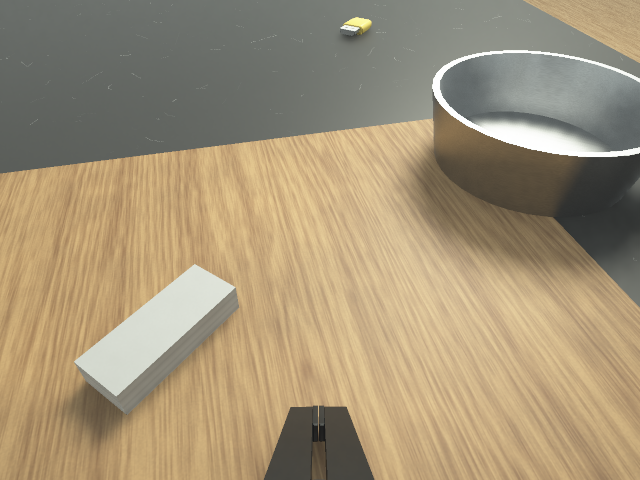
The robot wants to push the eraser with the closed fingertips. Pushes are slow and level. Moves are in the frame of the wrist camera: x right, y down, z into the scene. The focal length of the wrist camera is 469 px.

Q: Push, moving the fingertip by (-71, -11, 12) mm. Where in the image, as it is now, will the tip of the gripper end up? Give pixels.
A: (101, 366)

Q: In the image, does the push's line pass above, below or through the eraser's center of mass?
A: Below it

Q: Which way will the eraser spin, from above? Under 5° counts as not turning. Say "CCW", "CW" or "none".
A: CW
